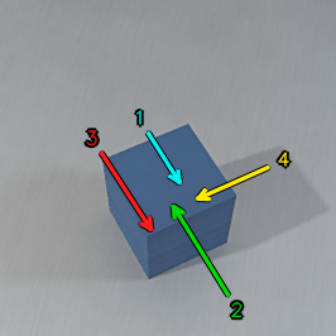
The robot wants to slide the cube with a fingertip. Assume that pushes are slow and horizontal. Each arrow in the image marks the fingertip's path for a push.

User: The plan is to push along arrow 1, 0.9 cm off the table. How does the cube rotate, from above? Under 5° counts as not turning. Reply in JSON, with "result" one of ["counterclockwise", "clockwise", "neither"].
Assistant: {"result": "clockwise"}

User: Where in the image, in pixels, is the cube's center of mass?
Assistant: (168, 203)

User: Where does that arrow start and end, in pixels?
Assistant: From (148, 133) to (179, 182)
